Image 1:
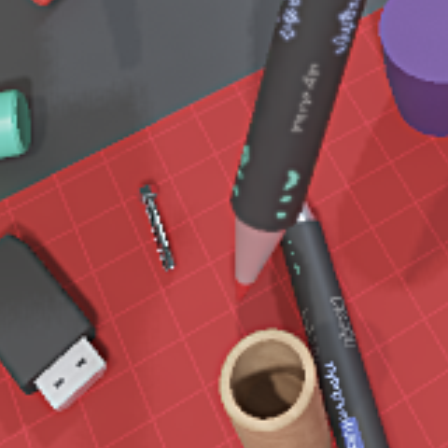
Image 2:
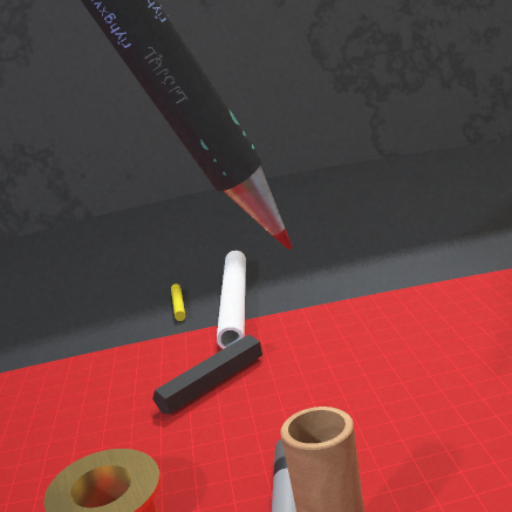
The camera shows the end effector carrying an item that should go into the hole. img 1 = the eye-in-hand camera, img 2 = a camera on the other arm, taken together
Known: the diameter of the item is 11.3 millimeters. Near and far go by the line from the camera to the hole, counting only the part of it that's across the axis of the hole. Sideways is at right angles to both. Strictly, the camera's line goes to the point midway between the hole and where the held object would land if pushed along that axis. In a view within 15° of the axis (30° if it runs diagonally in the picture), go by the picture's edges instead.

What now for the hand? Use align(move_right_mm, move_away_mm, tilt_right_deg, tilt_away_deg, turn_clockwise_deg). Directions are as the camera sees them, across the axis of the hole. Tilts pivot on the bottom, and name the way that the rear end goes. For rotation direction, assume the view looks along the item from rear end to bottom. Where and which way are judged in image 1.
align(0.1, 0.7, -23, -14, 0)
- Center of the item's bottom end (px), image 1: [239, 298]
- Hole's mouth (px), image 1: [267, 378]
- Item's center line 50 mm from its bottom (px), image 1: [306, 62]
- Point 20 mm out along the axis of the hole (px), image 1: [256, 346]
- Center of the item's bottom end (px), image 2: [290, 247]
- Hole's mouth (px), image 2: [316, 426]
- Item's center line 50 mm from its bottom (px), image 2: [161, 61]
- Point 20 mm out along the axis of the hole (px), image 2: [305, 357]
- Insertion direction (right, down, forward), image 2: [0.09, 0.88, 0.48]
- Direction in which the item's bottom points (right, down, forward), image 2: [0.42, 0.62, 0.66]
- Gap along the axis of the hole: 47.4 mm
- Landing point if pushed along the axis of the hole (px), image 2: [316, 424]
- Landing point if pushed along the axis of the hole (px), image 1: [268, 382]
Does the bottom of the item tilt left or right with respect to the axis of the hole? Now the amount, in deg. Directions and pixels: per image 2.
Right, 23°
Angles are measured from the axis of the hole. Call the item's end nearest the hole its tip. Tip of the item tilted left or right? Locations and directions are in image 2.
Right
